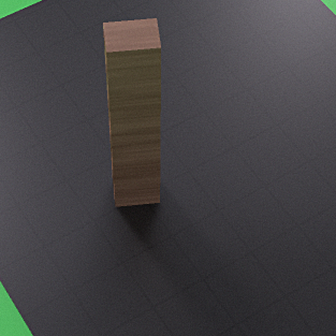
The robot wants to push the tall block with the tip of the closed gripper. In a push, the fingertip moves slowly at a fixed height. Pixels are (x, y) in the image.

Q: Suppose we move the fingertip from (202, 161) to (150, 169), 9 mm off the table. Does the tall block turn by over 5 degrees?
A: Yes.
